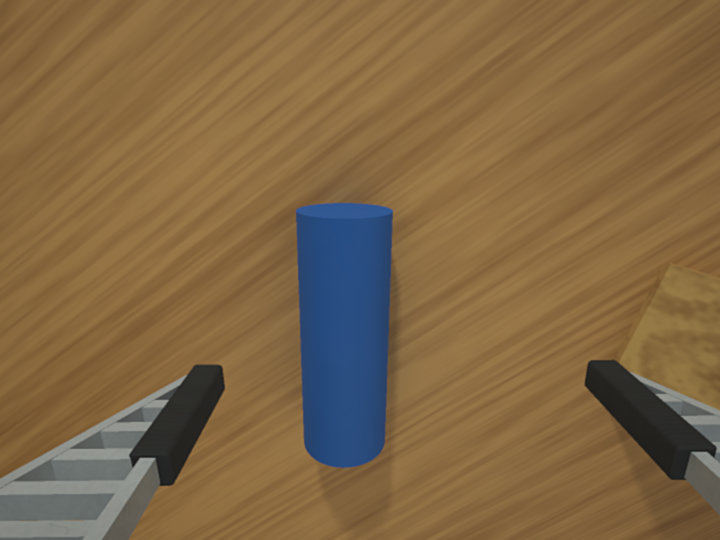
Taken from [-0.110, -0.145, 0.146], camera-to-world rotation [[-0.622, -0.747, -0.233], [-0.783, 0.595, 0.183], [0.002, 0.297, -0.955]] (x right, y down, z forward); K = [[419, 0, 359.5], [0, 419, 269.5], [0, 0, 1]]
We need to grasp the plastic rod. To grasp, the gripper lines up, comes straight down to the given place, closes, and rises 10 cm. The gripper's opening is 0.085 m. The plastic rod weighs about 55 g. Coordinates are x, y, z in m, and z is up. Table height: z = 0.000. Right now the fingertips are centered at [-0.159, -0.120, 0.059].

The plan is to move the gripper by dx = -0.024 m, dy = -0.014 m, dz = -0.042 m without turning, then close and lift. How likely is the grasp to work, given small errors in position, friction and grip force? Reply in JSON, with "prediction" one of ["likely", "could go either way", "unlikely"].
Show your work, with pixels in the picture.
Open fingertips: [341, 337] and [592, 334]
Their height above the table: 0.018 m
Way in: a finger hits the plastic rod at [338, 362].
Answer: {"prediction": "unlikely"}

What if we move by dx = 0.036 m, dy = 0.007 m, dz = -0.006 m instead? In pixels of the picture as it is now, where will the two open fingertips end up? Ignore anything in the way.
[103, 273] and [467, 268]

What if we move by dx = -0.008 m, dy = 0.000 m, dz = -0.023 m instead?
[266, 352] and [557, 349]

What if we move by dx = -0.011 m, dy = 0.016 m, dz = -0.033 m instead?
[243, 371] and [506, 368]
